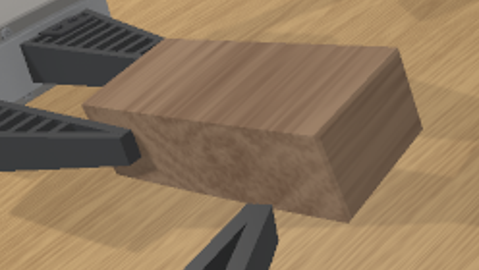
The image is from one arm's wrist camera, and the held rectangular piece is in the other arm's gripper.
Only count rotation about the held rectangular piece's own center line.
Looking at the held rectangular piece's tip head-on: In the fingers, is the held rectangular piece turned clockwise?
No
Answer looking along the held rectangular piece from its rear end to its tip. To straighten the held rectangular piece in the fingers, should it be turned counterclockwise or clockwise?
Counterclockwise
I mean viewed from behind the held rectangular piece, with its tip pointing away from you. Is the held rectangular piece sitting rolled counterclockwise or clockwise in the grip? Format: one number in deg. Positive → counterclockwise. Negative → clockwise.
-6.8
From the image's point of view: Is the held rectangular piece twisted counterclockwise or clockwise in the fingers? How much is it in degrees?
6.8° counterclockwise
